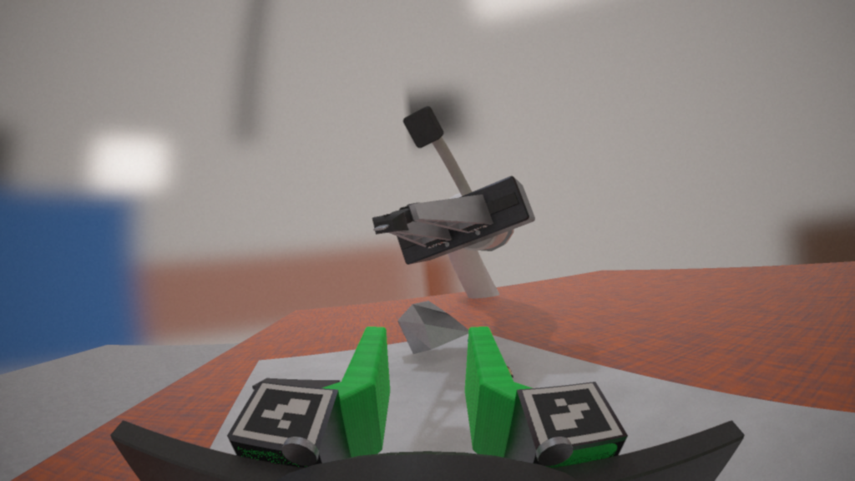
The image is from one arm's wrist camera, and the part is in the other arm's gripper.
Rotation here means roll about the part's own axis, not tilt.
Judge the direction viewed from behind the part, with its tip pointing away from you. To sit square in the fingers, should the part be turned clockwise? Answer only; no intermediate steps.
yes
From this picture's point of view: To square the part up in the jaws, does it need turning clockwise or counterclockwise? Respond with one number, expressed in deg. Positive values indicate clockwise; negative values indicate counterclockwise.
-13
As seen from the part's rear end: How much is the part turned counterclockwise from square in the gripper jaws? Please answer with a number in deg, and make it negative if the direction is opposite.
13
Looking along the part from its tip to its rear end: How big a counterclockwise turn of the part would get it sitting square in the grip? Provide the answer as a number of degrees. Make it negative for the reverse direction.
13
